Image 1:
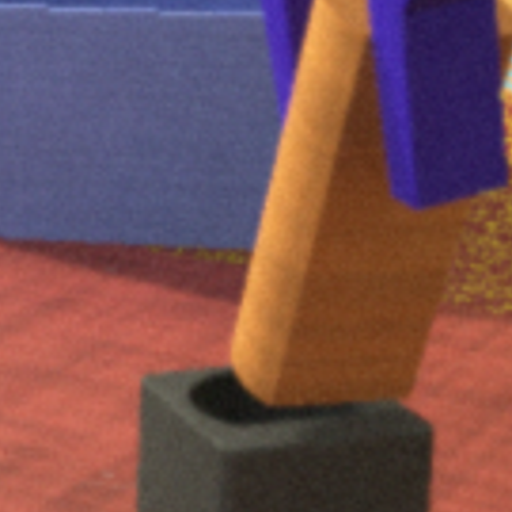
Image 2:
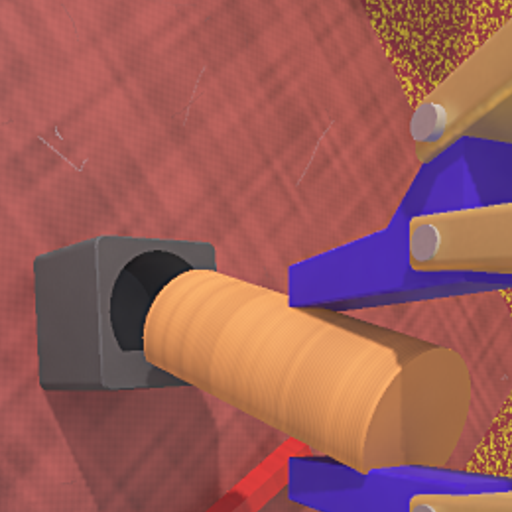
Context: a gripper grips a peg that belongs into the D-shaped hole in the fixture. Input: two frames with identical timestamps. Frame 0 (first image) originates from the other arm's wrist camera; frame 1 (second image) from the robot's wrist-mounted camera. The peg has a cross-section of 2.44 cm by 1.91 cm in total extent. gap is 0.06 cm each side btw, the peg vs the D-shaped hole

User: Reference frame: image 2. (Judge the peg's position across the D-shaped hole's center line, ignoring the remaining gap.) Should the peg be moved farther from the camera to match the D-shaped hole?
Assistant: No
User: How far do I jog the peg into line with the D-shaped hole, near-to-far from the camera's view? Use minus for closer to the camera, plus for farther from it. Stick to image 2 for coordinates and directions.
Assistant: -3 mm
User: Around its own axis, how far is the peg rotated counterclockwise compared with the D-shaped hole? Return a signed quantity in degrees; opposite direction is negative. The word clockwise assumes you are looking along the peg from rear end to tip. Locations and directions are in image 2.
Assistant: -2.8
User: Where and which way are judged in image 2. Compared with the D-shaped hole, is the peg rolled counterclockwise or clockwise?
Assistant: Clockwise
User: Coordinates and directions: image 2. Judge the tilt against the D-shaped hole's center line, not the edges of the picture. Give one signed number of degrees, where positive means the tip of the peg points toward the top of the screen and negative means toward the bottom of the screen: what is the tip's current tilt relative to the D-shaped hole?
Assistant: 19.3
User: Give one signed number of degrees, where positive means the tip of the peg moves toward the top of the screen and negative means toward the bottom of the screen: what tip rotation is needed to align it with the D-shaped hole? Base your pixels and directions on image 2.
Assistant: -19.3
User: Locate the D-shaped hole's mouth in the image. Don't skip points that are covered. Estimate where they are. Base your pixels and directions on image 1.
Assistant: (283, 399)
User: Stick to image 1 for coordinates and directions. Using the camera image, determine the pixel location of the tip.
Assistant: (321, 368)
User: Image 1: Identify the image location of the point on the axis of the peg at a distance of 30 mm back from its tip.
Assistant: (373, 178)
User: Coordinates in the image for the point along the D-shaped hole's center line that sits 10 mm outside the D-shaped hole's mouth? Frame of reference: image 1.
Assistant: (286, 328)
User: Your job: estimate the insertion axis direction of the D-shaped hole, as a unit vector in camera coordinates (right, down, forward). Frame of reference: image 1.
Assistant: [-0.02, 0.98, 0.22]
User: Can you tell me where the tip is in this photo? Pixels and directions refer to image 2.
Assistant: (192, 328)
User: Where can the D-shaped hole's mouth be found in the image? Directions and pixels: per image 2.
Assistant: (162, 313)
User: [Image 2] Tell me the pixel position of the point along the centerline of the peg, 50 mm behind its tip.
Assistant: (394, 416)
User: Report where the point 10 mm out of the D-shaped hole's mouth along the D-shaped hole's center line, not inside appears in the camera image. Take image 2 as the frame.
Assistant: (193, 308)
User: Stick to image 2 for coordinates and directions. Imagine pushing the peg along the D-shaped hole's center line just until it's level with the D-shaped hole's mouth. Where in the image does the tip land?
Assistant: (177, 330)
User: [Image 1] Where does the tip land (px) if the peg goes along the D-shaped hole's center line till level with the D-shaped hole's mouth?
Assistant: (319, 406)
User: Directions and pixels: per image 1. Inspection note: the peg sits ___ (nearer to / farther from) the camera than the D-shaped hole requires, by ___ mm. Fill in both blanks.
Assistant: Nearer to, 2 mm
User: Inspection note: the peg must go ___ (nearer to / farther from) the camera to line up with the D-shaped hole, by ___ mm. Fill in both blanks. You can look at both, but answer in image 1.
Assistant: Farther from, 2 mm
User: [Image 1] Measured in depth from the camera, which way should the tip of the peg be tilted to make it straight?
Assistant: Toward the camera
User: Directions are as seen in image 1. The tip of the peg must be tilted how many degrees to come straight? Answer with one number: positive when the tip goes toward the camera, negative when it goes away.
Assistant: +16.8°
